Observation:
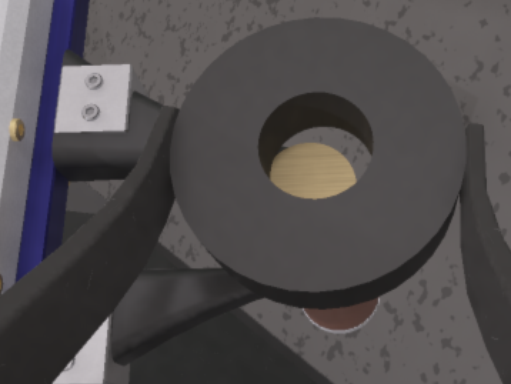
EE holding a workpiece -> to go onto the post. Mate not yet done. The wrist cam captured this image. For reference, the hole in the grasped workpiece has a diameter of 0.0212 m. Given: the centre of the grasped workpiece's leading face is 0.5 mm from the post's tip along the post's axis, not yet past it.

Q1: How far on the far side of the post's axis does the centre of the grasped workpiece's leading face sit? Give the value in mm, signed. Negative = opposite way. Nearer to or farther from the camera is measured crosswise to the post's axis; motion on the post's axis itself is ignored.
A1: +1.7
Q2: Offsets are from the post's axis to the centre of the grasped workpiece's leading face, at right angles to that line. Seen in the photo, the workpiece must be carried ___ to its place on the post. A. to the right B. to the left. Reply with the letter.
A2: B
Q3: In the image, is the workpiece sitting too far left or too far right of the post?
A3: Right
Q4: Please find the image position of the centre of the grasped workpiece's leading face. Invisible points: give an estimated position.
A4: (322, 174)
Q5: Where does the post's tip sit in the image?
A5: (308, 187)
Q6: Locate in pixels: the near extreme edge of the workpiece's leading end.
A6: (357, 304)
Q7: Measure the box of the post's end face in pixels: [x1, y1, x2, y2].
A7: [260, 142, 356, 233]
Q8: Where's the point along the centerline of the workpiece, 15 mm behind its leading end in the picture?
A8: (315, 145)
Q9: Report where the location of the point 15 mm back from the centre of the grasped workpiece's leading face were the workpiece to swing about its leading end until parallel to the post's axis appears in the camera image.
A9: (315, 146)
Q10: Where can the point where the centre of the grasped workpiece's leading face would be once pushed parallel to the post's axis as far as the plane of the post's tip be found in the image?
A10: (322, 175)
